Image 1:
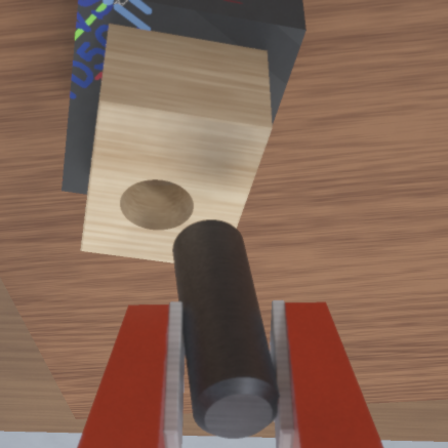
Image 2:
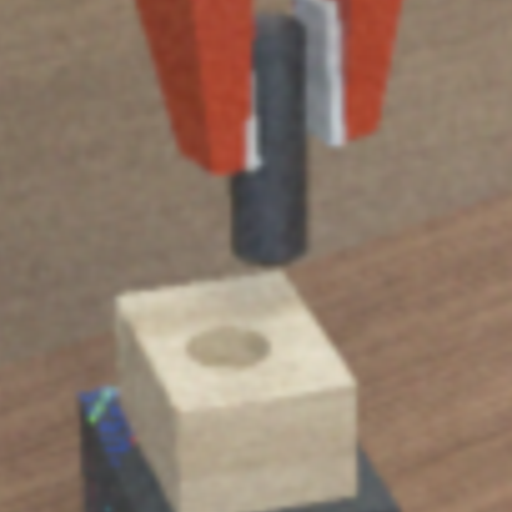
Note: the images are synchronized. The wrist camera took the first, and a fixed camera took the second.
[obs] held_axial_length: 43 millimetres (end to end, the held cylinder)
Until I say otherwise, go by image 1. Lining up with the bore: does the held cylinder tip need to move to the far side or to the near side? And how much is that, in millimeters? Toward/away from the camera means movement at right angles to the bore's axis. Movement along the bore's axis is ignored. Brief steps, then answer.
Image 1: tip at (207, 243), bore at (156, 205)
Image 2: tip at (269, 260), bore at (228, 348)
Let g be the gap along the axis, d the offset away from image 1's camera, and s the offset to the right in image 1
s ≈ 10.1 mm
In image 1 it looks 6.5 mm out along the axis: 0.73 g + 0.68 d - 0.03 s = 6.5
In image 2 it looks 15.3 mm out along the axis: 0.87 g - 0.45 d + 0.21 s = 15.3
Solving: g = 13.1 mm, d = -4.0 mm
Final answer: 4.0 mm to the far side
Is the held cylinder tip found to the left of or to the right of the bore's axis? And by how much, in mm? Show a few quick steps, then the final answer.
Tip at (207, 243), bore at (156, 205)
Gap along the axis ≈ 13.0 mm
Pushed straight in, it lands at (207, 193)
Its miss has a component of 50.4 px right
Scale that way ≈ 4.99 px/mm
Offset = 50.4 / 4.99 = 10.1 mm
Final answer: 10.1 mm right
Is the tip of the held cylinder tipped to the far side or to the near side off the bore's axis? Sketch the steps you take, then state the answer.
Tip at (207, 243)
30 mm back along its center line: (227, 356)
If it were straight, that would be at (207, 380)
The difference has a component of 20.7 px to the near side
At about 3.19 px/mm, that's 20.7 / 3.19 = 6.5 mm
Its rear end leans asin(6.5 / 30) = 13° that way, so its tip points to the far side
Final answer: far side
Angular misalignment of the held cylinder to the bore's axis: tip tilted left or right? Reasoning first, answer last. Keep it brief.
Tip at (207, 243)
30 mm back along its center line: (227, 356)
If it were straight, that would be at (207, 380)
The difference has a component of 18.5 px right
At about 6.08 px/mm, that's 18.5 / 6.08 = 3.0 mm
Its rear end leans asin(3.0 / 30) = 6° that way, so its tip points left
Final answer: left
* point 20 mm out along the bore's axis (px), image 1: (152, 284)
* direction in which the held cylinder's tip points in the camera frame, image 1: [-0.10, -0.66, 0.75]
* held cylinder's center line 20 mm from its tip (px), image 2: (268, 148)
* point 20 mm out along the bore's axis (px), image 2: (226, 246)
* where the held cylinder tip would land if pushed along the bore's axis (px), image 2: (269, 325)
